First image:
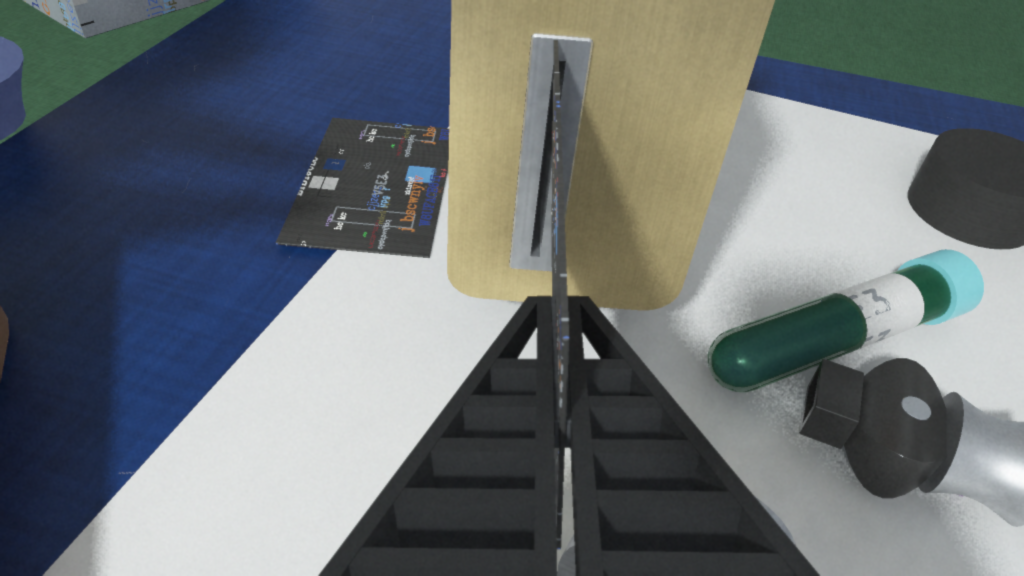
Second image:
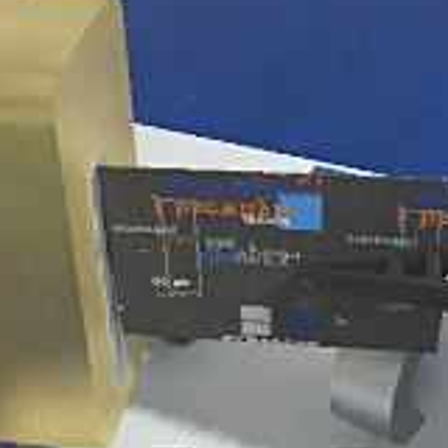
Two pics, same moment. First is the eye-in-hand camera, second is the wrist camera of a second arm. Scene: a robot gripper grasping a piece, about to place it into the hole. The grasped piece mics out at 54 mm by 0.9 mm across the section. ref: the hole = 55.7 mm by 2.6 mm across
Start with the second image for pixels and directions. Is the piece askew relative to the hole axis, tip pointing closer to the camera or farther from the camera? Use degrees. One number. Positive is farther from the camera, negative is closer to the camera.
0

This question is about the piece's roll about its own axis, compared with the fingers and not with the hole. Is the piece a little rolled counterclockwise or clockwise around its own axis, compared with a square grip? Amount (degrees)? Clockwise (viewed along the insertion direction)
0 degrees

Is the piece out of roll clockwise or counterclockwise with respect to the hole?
counterclockwise

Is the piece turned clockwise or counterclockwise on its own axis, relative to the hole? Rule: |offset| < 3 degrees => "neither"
counterclockwise

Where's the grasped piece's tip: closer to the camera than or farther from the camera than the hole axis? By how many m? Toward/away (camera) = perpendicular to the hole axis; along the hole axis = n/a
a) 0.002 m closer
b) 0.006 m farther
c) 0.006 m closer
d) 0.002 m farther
a

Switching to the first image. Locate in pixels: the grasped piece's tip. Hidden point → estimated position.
(554, 149)

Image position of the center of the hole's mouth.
(546, 169)

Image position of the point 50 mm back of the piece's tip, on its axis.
(557, 296)

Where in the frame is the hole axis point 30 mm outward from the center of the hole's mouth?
(546, 249)

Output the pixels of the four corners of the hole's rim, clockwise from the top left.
(553, 60), (565, 61), (539, 256), (530, 256)

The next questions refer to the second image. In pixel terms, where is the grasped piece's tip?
(110, 255)

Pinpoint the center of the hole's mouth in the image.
(111, 277)

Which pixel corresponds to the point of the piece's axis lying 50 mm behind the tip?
(302, 265)

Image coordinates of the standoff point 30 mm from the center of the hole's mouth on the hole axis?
(223, 283)

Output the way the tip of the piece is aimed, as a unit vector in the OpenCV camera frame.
[-0.98, -0.08, 0.16]

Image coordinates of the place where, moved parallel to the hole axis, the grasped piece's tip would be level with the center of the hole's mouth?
(110, 255)

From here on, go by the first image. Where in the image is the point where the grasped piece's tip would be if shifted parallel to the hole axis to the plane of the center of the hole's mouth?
(554, 149)

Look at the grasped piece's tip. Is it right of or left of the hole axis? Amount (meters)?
right, 0.002 m

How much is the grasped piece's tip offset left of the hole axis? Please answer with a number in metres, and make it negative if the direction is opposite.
-0.002
